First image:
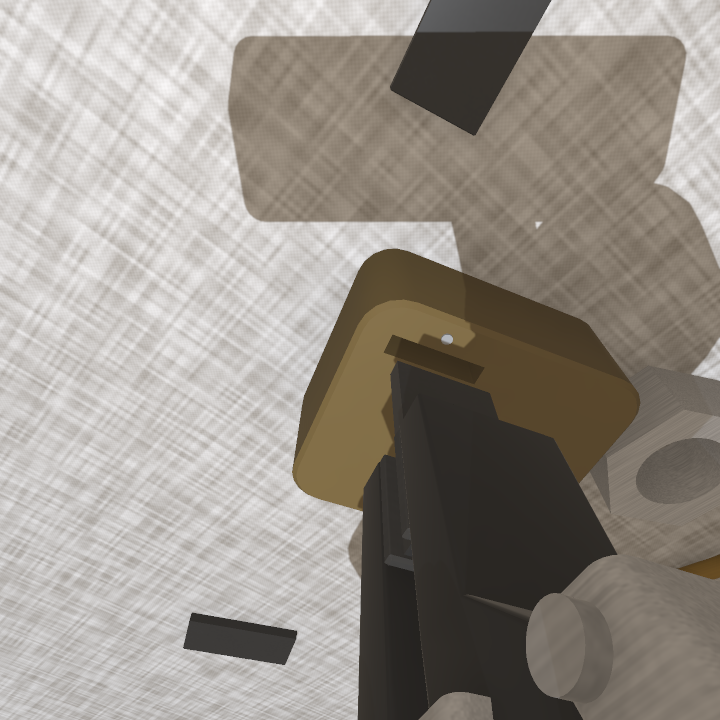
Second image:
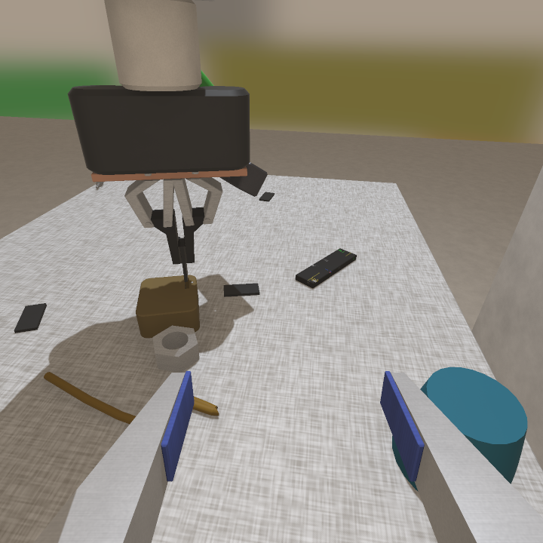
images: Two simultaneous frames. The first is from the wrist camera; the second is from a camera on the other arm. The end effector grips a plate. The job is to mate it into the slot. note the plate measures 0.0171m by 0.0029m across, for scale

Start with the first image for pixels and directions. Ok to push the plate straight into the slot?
Yes. It's lined up and straight, so guide it straight in.
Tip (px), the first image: (440, 383)
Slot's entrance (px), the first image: (434, 360)
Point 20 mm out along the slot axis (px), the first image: (450, 433)
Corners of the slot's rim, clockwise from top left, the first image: (392, 334), (484, 367), (474, 384), (383, 352)
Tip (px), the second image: (186, 276)
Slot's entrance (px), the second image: (186, 283)
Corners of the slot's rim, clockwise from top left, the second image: (184, 278), (189, 277), (189, 288), (184, 288)
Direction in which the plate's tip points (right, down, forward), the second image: [-0.02, 0.85, 0.53]
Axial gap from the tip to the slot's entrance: 7 mm
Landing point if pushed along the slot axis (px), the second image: (186, 283)
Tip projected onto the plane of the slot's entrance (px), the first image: (435, 360)
